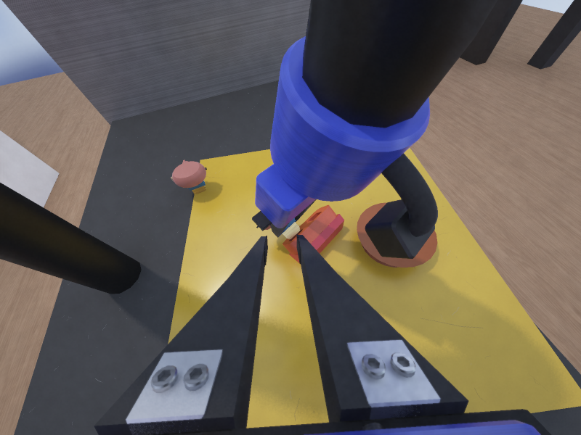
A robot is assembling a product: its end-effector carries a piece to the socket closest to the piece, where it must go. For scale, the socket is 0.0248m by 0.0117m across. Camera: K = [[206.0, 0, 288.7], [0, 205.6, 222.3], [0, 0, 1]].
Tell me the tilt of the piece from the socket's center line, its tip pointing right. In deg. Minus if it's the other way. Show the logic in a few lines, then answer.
Tip at (295, 234)
10 mm back along its center line: (290, 229)
If it were straight, that would be at (290, 228)
The difference has a component of 0.4 px left
At about 0.71 px/mm, that's 0.4 / 0.71 = 0.6 mm
Its back end leans asin(0.6 / 10) = 3° that way, so its tip points right
Answer: 3

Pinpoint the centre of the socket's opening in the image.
(295, 235)

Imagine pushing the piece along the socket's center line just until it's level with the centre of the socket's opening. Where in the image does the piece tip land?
(296, 235)
